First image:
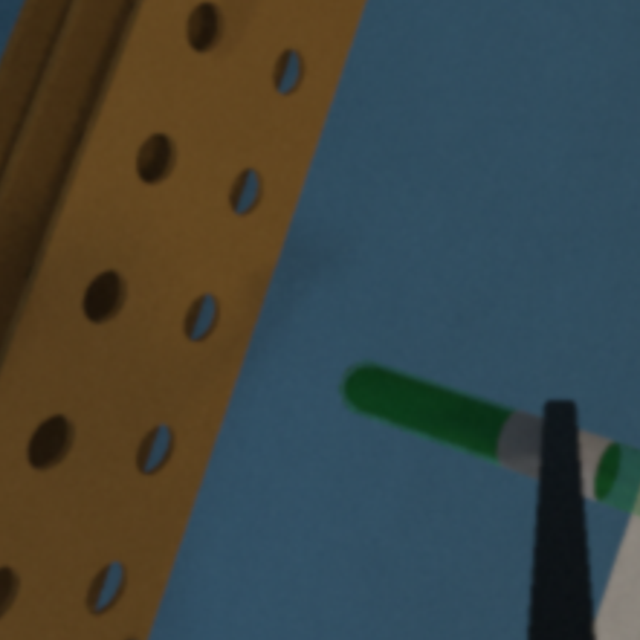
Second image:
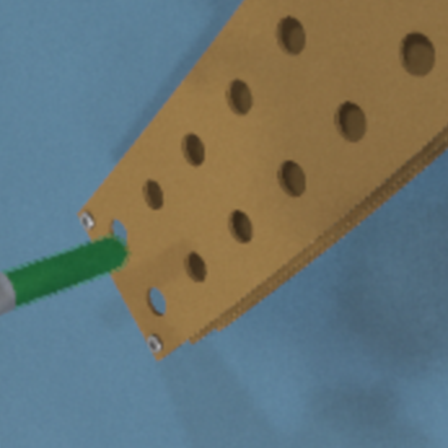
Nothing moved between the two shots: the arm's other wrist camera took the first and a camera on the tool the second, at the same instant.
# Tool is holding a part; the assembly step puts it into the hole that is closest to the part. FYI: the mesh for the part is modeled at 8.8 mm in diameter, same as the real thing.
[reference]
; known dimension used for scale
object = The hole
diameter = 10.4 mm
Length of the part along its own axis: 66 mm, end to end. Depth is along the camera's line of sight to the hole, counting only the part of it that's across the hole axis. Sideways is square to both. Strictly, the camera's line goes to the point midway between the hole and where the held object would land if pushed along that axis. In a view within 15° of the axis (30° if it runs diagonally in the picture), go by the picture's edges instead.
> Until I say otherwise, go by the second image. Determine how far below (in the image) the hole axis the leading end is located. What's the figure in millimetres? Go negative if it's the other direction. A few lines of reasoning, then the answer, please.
Leading end at (125, 247), hole at (291, 178)
Gap along the axis ≈ 58.8 mm
Pushed straight in, it lands at (293, 180)
Its miss has a component of 2.2 px down in the image
Scale that way ≈ 3.68 px/mm
Offset = 2.2 / 3.68 = 0.6 mm
So: 0.6
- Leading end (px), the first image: (345, 380)
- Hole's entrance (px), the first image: (105, 296)
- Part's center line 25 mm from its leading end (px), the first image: (470, 423)
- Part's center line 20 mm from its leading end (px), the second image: (54, 274)
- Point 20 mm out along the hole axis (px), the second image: (241, 199)
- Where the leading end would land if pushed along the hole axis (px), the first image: (102, 296)
